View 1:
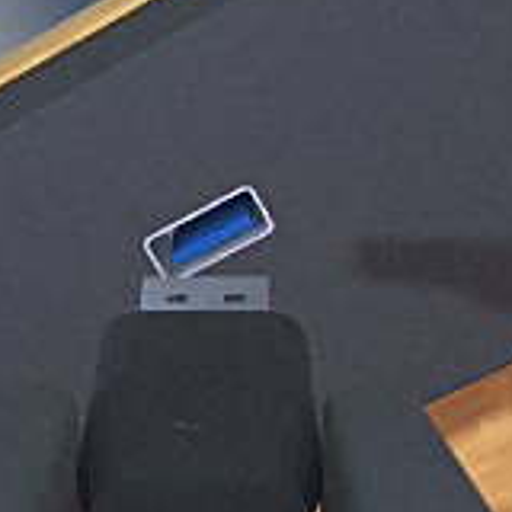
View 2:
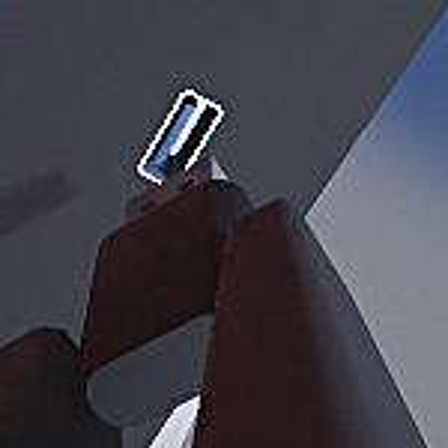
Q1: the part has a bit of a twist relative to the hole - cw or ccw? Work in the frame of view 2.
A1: cw
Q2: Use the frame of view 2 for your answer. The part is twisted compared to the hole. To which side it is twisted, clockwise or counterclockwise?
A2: Clockwise
